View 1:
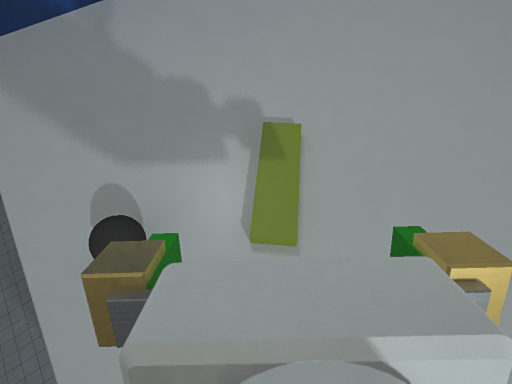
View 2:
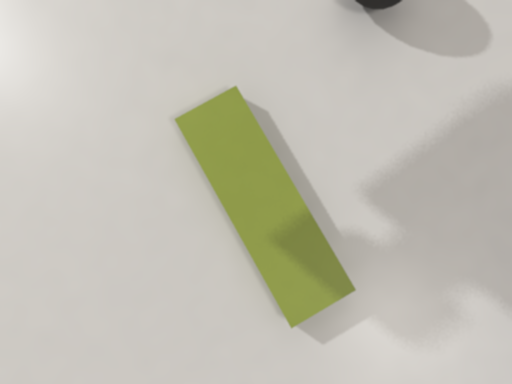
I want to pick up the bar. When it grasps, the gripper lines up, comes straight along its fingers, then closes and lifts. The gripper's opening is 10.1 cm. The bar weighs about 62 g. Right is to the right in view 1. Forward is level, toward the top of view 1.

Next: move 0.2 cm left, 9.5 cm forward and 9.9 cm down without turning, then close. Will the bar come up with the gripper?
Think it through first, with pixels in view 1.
Open fingertips: [218, 190] and [328, 187]
Their height above the table: 1.2 cm
Way in: clear.
The fingers overlap it by 1.5 cm from their tips.
Width at the pads: 4.1 cm
Once gripped, the pads press on it about 10° from head-on.
Weight: about 62 g
Center of mass: [278, 178]
The pads can hold that.
Answer: Yes.
